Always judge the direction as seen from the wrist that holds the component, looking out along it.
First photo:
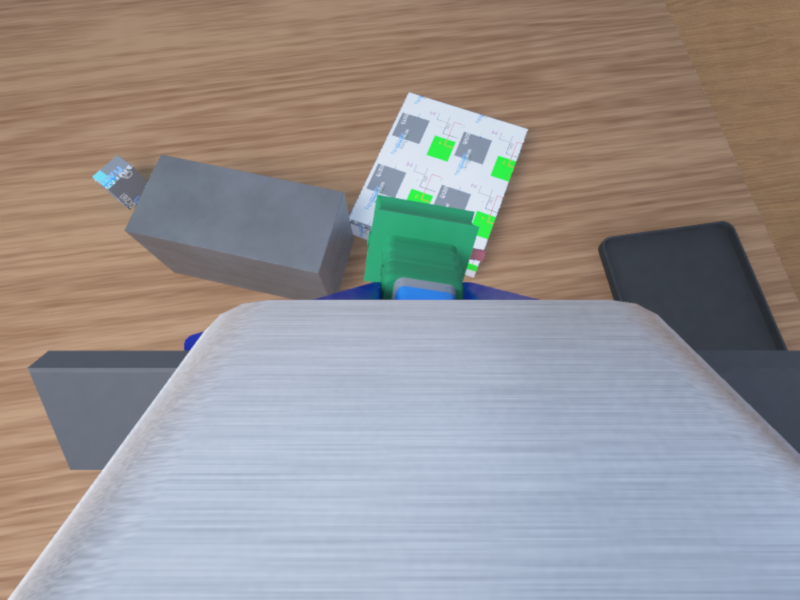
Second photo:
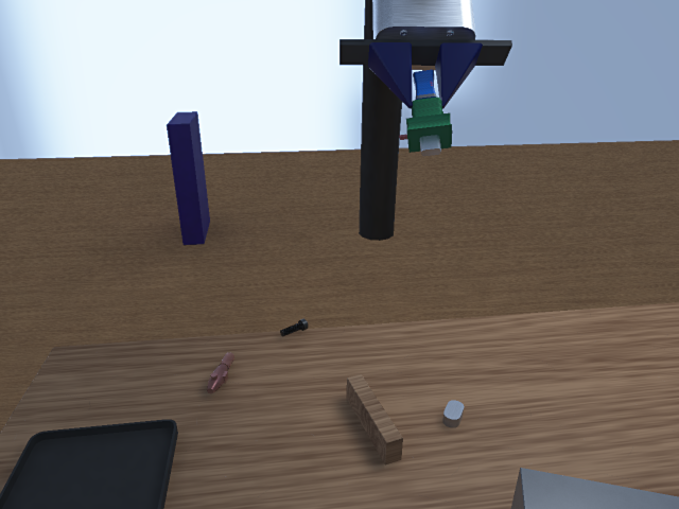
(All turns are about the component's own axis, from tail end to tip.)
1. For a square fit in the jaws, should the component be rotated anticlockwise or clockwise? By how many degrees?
anticlockwise, 10.5°
